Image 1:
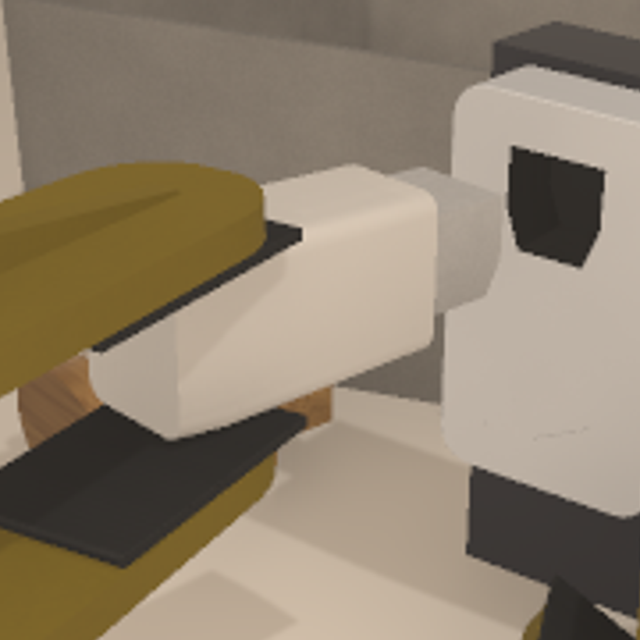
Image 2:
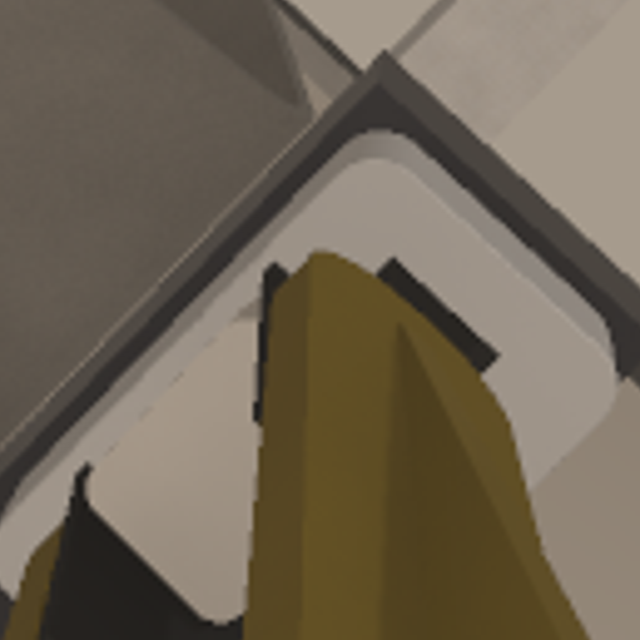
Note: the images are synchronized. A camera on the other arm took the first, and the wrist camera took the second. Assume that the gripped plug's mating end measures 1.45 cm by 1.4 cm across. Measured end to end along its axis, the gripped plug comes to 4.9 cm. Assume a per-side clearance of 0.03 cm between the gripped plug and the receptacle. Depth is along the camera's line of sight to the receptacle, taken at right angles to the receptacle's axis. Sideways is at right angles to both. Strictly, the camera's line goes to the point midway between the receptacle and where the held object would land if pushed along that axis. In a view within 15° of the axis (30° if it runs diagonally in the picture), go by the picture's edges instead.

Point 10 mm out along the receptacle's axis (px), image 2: [390, 390]
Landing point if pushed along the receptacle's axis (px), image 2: [353, 324]
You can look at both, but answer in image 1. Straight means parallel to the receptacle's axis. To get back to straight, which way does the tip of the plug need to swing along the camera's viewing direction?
Away from the camera
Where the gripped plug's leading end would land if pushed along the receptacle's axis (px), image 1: [519, 201]
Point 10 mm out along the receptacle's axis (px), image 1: [516, 230]
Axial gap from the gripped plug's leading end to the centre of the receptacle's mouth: 15.0 mm
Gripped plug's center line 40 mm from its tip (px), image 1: [203, 314]
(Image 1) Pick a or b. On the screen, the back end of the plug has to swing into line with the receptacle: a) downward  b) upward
a
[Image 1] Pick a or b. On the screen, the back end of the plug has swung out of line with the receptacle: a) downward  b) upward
b
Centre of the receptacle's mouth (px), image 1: [553, 209]
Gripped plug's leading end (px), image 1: [461, 233]
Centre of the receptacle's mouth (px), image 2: [394, 358]
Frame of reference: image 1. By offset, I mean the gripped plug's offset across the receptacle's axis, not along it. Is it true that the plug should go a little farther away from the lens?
No
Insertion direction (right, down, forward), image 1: [0.41, -0.37, 0.83]
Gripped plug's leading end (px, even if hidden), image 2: [345, 370]
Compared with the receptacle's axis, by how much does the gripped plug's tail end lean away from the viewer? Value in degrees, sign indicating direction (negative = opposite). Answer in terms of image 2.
-7.8
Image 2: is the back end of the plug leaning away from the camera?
no
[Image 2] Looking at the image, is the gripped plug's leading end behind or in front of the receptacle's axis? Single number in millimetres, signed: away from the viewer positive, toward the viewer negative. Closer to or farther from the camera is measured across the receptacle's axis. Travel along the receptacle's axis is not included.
-2.9
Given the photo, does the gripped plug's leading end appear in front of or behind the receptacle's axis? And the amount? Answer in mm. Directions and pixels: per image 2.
In front, 2.9 mm
